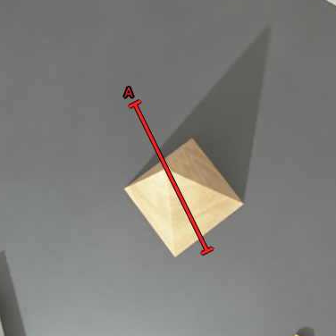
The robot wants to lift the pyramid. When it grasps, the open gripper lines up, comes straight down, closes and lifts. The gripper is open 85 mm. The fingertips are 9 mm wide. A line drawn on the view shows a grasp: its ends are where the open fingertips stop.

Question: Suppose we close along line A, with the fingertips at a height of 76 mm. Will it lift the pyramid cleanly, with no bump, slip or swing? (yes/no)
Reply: yes
